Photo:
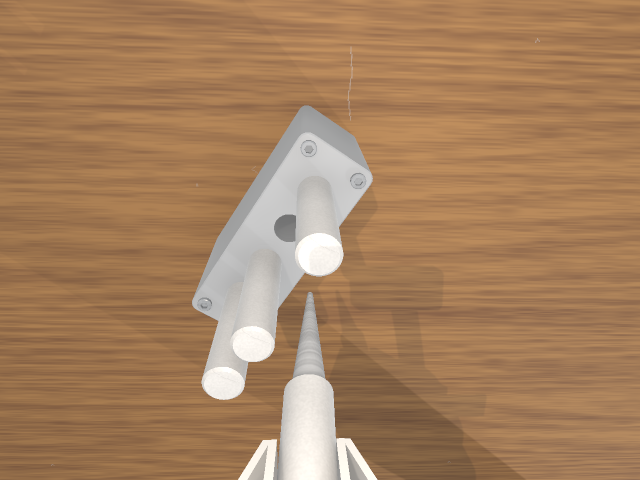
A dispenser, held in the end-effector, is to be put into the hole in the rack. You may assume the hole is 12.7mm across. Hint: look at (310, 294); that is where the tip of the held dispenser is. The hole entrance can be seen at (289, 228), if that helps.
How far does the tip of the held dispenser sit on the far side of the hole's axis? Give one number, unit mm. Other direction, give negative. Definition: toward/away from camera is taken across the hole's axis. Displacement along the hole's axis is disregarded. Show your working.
Tip at (310, 294), hole at (289, 228)
Gap along the axis ≈ 21.4 mm
Pushed straight in, it lands at (309, 268)
Its miss has a component of 39.6 px away from the camera
Scale that way ≈ 2.1 px/mm
Offset = 39.6 / 2.1 = 18.9 mm
Answer: 18.9
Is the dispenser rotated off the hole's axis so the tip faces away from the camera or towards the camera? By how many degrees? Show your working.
If it were straight, the dispenser would be seen about 32° from end-on
It's seen about 32° from end-on
Its tail end leans 32 - 32 = 0°
Answer: 0°
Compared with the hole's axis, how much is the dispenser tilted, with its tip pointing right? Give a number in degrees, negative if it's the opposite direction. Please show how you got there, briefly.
Tip at (310, 294)
50 mm back along its center line: (308, 383)
If it were straight, that would be at (312, 383)
The difference has a component of 3.5 px left
At about 3.37 px/mm, that's 3.5 / 3.37 = 1.0 mm
Its tail end leans asin(1.0 / 50) = 1° that way, so its tip points right
Answer: 1
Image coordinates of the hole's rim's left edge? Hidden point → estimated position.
(274, 228)
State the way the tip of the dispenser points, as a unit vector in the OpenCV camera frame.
[-0.01, -0.42, 0.91]
